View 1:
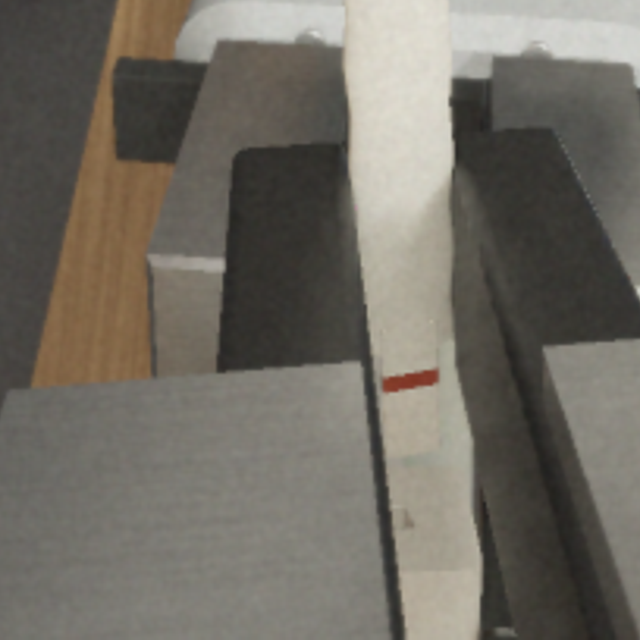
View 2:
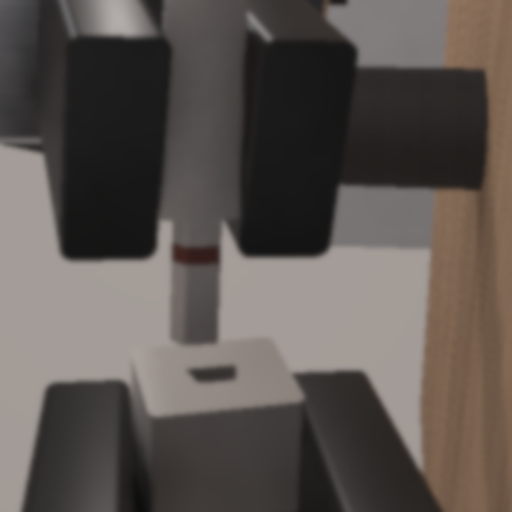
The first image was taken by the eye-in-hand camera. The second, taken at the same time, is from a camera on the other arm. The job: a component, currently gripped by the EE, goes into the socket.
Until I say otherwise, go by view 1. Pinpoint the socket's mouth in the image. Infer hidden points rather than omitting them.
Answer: [383, 517]
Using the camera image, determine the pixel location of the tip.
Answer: [410, 443]
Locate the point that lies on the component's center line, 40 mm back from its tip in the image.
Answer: [399, 92]
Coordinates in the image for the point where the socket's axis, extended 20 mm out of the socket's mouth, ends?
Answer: [387, 327]
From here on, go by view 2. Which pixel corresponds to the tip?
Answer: [196, 341]
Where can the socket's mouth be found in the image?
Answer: [214, 374]
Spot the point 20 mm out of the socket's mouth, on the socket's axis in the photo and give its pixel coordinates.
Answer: [216, 203]
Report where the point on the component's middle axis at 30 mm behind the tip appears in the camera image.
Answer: [204, 52]
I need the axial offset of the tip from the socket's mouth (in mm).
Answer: 5.8 mm
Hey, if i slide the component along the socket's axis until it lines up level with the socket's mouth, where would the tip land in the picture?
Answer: [196, 389]
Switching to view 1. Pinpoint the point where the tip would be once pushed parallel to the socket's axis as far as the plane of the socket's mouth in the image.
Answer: [408, 496]
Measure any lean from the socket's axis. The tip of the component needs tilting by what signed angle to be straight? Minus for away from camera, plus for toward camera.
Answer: +12°
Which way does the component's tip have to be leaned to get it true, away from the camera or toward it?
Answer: Toward
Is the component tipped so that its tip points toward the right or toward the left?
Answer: Its tip points toward the right.
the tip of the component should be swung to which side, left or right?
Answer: left
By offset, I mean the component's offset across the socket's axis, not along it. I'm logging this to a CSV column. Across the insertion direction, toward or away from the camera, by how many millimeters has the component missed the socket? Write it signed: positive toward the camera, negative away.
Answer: -3.1
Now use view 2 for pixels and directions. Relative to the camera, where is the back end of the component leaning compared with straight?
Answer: Away from the camera
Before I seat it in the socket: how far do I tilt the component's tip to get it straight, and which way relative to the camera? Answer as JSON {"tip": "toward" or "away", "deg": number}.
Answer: {"tip": "away", "deg": 12}
